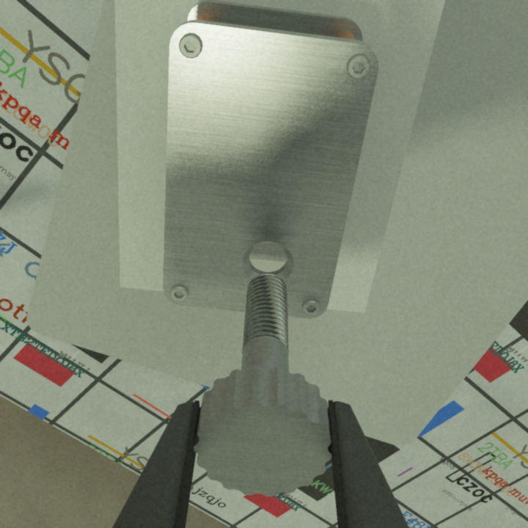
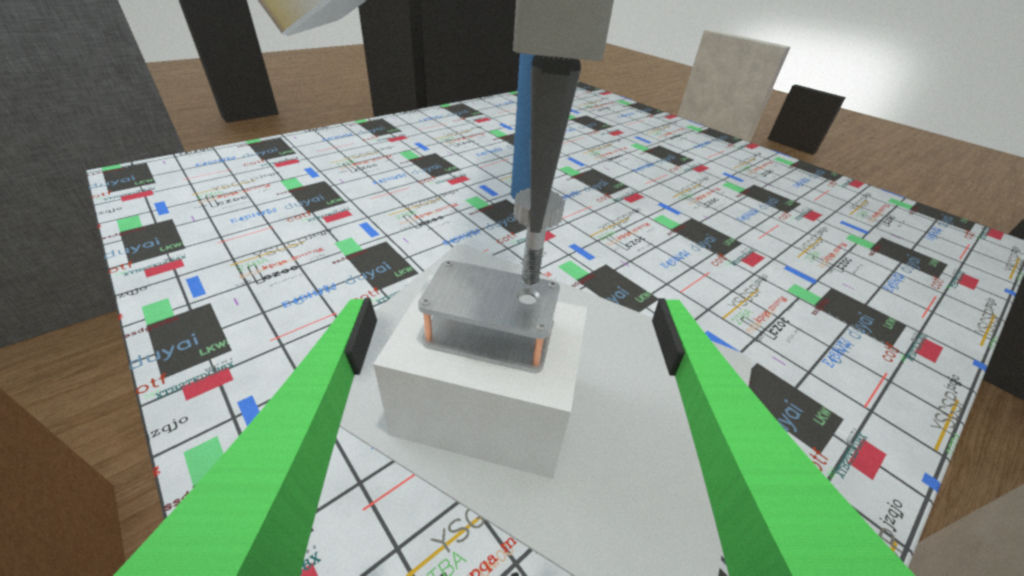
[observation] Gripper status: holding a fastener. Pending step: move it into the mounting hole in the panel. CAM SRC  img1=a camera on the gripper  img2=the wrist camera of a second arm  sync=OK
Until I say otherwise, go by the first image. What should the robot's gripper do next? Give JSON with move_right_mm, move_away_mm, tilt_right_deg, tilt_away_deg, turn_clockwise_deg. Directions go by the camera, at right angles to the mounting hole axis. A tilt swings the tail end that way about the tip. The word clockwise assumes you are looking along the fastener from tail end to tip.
{"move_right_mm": 0.0, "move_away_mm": -0.1, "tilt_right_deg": 0, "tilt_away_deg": 0, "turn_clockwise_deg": 0}
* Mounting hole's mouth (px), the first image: (267, 263)
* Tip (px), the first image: (267, 288)
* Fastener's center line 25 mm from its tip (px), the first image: (265, 344)
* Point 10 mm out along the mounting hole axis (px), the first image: (267, 281)
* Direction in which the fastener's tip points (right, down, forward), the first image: [0.02, -0.53, 0.84]
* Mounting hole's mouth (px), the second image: (528, 295)
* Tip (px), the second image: (530, 280)
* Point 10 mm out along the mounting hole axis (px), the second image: (529, 284)
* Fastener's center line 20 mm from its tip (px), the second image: (533, 255)
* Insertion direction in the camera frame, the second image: [-0.06, 0.76, 0.65]
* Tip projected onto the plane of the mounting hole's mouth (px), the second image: (528, 295)
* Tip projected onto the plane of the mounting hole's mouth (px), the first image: (267, 263)
